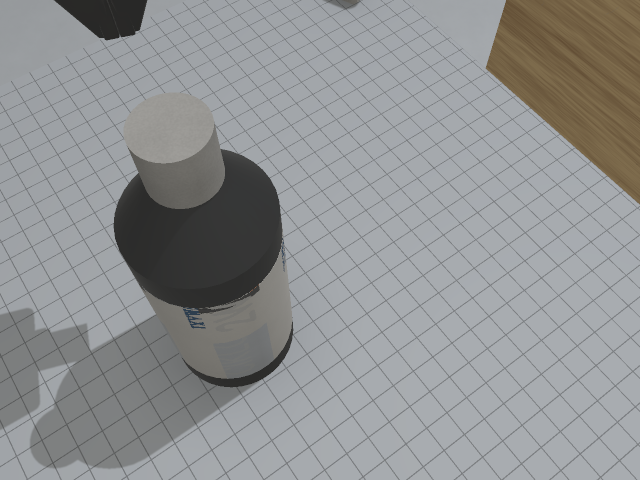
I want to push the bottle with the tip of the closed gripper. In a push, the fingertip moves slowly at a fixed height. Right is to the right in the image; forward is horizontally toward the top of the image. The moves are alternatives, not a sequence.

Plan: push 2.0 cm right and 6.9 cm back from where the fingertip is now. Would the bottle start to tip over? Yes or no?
Yes

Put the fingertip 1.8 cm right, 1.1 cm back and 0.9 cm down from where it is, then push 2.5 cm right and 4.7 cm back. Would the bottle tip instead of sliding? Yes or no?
Yes
